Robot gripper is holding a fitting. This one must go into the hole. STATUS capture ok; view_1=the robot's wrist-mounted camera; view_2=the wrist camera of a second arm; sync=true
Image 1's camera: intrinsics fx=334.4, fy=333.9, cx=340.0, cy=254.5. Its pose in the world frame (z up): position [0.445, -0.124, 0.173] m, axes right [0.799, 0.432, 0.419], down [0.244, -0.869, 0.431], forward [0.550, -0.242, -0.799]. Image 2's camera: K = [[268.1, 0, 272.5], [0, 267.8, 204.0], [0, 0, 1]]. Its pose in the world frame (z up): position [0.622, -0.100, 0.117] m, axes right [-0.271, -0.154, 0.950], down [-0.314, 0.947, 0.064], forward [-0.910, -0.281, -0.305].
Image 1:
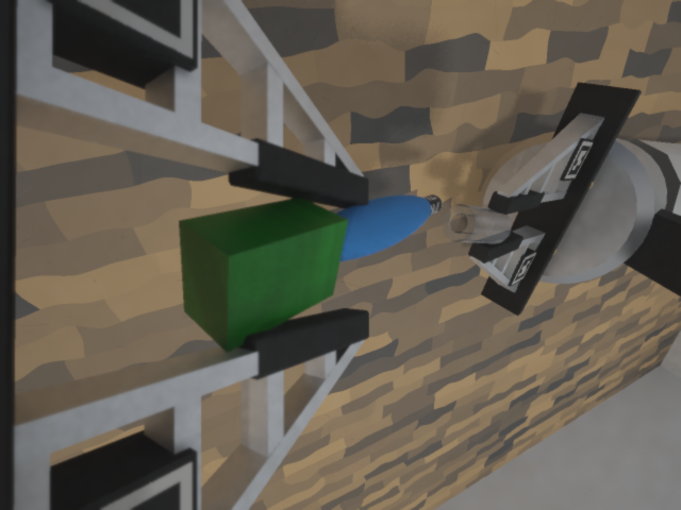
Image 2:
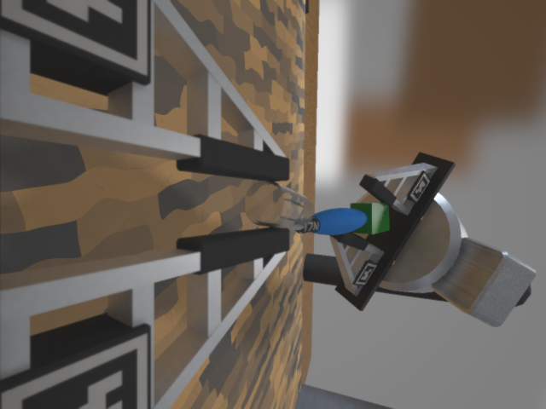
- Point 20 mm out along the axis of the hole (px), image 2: (313, 217)
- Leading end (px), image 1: (433, 204)

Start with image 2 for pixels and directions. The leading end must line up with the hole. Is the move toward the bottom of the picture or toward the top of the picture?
Up

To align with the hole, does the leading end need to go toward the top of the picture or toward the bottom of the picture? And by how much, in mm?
Up, 4.7 mm

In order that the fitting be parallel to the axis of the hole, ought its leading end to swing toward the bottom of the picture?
No

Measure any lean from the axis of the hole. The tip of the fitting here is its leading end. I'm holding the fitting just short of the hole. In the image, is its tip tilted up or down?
Down
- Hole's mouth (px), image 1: (458, 223)
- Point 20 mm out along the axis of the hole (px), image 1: (419, 219)

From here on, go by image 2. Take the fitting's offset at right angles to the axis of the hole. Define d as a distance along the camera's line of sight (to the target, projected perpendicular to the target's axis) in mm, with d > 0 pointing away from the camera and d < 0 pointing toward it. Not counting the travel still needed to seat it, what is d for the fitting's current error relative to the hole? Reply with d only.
2.3
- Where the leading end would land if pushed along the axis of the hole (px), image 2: (286, 223)

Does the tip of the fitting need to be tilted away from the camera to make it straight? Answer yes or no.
no
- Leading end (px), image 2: (299, 226)
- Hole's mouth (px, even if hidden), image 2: (295, 212)
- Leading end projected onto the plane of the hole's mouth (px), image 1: (456, 207)
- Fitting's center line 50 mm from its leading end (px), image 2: (358, 218)
